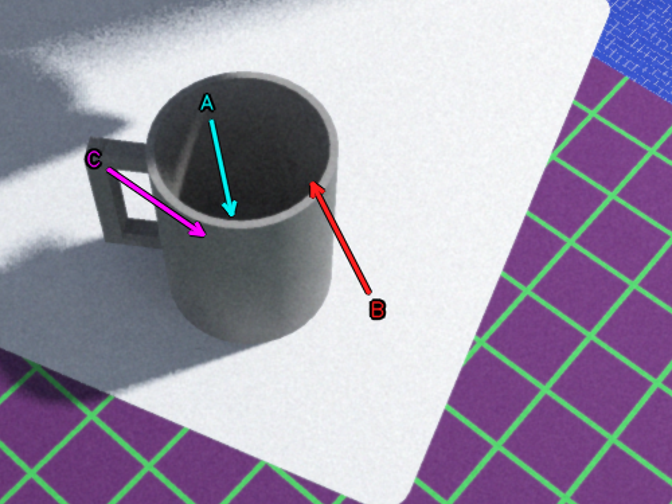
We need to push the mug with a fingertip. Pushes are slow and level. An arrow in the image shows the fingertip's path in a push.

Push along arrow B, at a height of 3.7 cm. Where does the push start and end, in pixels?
From [368, 292] to [312, 184]

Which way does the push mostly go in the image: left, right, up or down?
up

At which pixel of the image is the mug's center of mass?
[233, 220]

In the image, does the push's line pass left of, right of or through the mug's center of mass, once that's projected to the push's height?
Right of it

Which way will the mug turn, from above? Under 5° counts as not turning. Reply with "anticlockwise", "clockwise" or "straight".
anticlockwise
